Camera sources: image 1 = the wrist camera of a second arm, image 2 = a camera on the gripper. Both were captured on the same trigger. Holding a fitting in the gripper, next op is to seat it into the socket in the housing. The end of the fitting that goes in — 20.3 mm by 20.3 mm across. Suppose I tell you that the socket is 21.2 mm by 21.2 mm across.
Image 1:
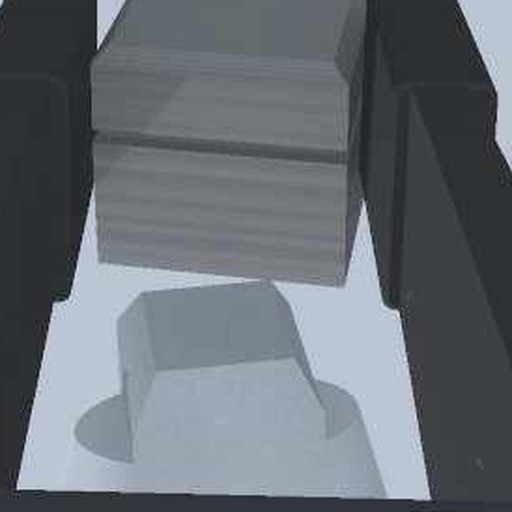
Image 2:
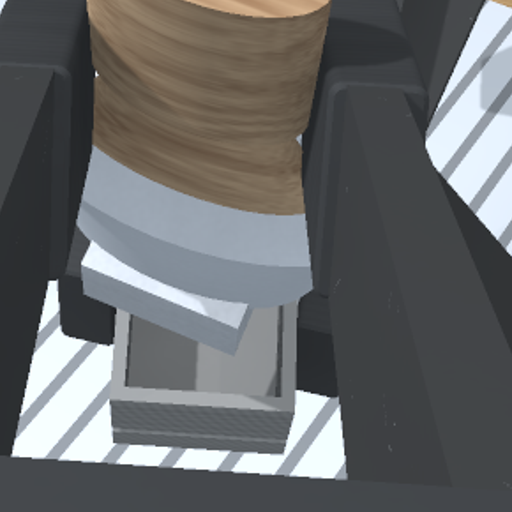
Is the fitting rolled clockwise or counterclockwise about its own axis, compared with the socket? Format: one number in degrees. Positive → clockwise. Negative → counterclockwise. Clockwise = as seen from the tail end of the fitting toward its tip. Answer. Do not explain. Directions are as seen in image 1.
19.5
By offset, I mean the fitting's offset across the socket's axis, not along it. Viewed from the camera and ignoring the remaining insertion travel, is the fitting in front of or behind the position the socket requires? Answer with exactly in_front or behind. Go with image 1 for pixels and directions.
in_front
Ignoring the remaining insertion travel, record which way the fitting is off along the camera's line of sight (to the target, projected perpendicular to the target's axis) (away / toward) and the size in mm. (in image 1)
Toward, 1 mm
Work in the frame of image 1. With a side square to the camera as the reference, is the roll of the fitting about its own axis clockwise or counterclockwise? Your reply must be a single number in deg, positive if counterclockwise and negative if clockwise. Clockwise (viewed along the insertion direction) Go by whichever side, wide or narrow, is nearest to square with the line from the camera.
-7.9
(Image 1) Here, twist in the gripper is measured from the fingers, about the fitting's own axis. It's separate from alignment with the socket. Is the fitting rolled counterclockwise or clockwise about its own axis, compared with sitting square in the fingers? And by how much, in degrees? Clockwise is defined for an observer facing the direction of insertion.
clockwise, 19.5°
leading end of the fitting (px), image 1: [215, 324]
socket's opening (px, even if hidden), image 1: [241, 209]
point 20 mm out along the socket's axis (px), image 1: [243, 361]
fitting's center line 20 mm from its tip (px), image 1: [218, 466]
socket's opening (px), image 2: [206, 316]
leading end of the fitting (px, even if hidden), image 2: [188, 270]
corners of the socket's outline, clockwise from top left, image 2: [135, 240], [284, 249], [281, 397], [124, 386]
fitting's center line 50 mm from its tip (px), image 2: [197, 97]
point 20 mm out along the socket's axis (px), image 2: [210, 264]
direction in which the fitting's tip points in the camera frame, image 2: [0.02, 0.49, 0.87]
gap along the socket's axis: 0.014 m
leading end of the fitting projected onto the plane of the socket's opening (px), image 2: [186, 307]
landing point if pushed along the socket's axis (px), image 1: [213, 212]
